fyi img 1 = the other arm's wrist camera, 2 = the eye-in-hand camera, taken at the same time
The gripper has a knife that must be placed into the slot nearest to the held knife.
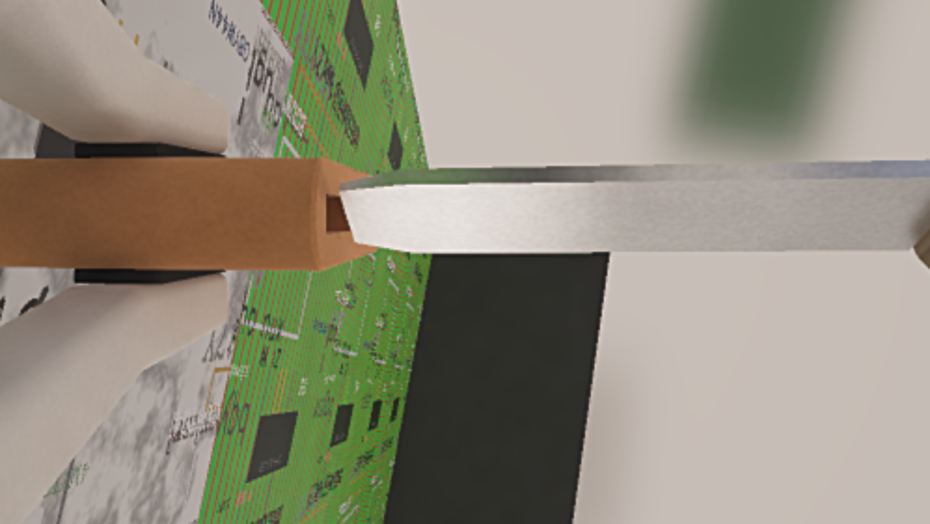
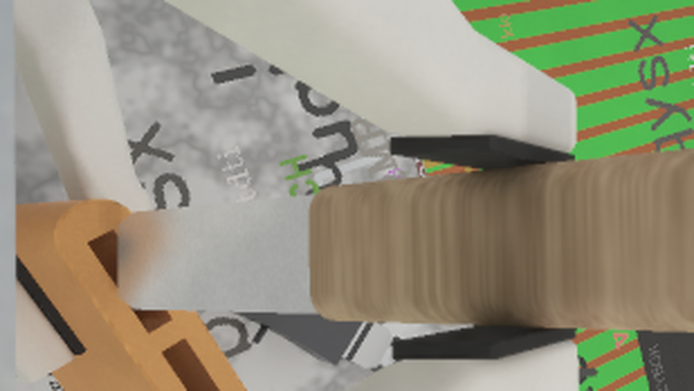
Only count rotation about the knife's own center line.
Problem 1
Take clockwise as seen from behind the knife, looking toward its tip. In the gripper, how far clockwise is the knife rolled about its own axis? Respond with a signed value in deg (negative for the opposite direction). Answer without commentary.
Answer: 0
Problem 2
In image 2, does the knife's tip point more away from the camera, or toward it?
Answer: Away
